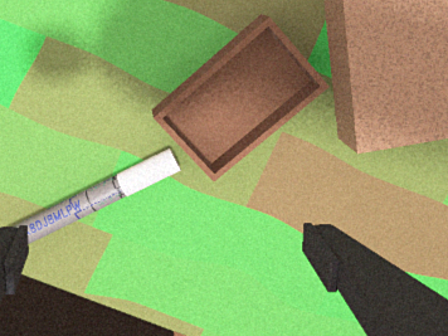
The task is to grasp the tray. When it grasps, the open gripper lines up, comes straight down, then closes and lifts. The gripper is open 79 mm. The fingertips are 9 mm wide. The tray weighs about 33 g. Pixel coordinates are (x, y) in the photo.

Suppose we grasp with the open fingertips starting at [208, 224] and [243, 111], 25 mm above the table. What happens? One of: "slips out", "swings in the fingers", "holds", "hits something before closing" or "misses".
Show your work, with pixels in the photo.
Way in: clear.
Between the pads: nothing. They close 5 mm short of it.
Answer: misses
